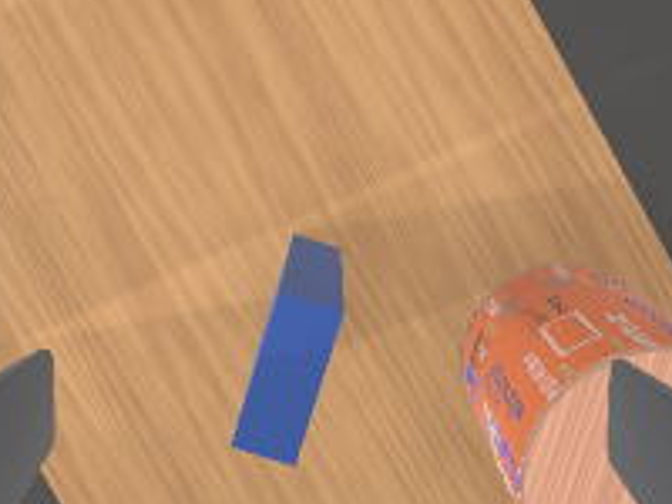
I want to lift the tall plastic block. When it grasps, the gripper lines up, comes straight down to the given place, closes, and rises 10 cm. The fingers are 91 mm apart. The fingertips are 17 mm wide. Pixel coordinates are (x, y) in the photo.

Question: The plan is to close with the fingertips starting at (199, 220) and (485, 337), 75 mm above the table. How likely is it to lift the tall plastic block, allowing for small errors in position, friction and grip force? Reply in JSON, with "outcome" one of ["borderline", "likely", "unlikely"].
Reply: {"outcome": "likely"}
